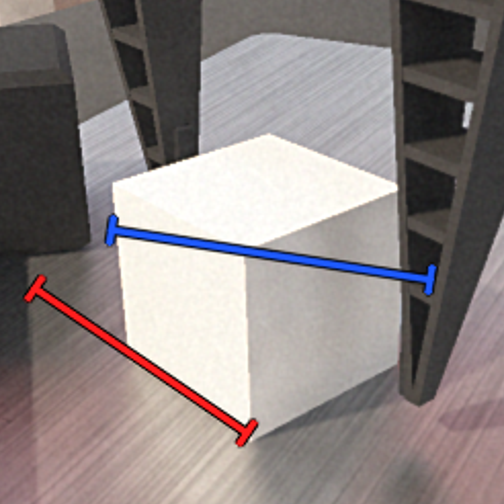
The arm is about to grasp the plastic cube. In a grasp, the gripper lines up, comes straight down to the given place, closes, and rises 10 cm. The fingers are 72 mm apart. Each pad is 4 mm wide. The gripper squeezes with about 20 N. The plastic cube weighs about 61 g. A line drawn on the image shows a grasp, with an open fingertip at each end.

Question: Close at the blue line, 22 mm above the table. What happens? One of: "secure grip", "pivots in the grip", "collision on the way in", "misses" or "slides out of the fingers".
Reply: secure grip
